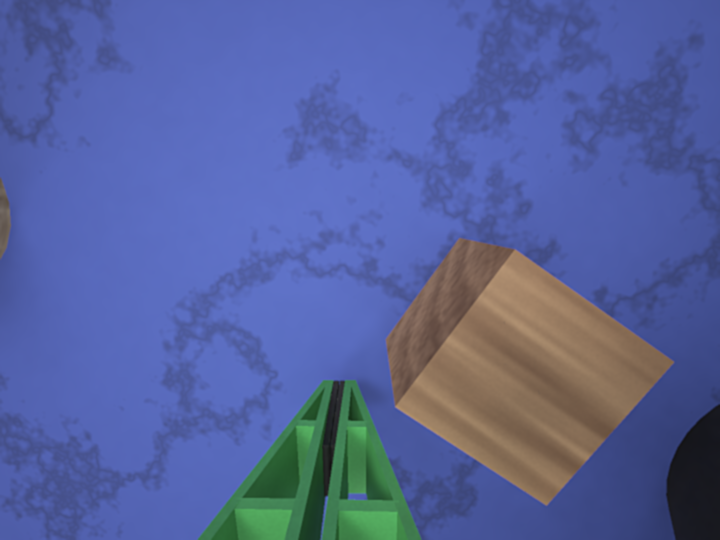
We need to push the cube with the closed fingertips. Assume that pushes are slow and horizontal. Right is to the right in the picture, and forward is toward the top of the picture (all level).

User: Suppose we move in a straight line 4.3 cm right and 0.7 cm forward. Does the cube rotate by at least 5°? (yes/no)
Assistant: yes
